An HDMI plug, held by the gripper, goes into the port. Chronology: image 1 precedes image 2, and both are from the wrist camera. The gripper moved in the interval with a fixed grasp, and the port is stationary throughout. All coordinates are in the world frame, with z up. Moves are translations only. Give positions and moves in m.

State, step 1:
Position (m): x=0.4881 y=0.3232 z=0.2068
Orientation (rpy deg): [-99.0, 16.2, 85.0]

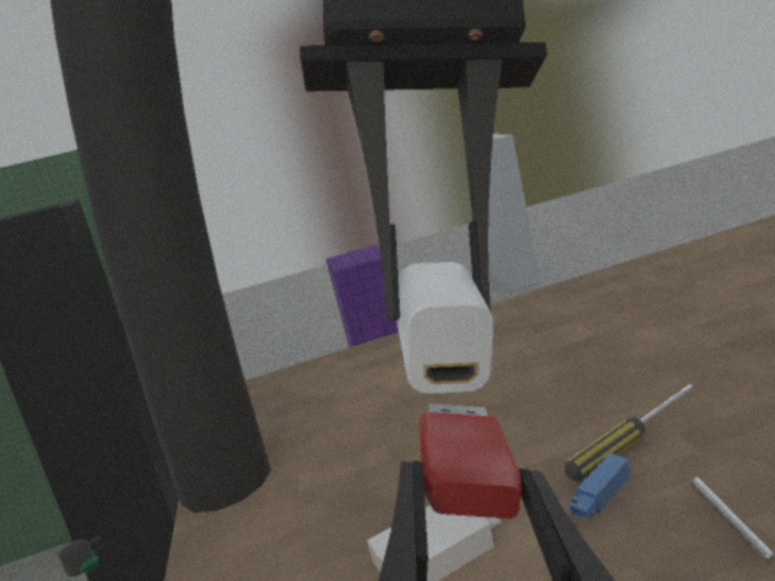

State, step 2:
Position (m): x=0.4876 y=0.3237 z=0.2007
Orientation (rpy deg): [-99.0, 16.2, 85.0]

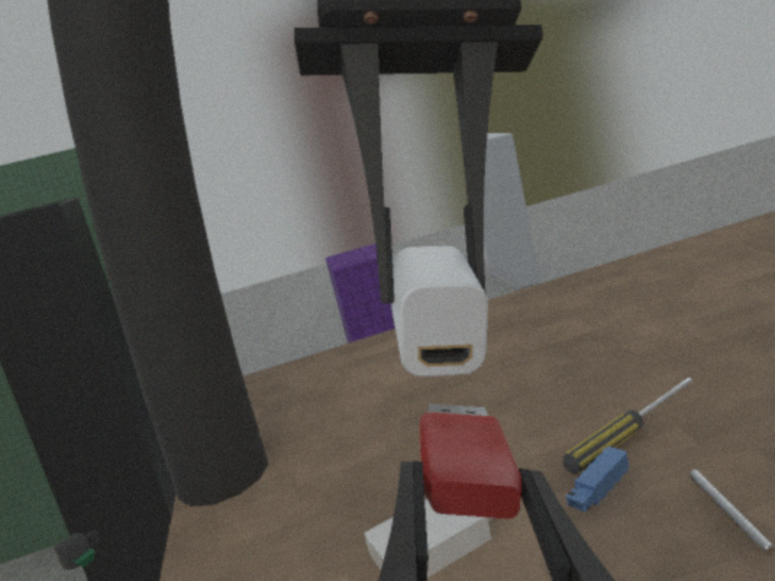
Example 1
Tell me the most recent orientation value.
[-99.0, 16.2, 85.0]

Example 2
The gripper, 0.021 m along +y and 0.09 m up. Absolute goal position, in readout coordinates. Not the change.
x=0.4876 y=0.3447 z=0.2907

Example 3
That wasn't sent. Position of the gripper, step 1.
x=0.4881 y=0.3232 z=0.2068

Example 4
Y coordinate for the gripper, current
0.3237 m
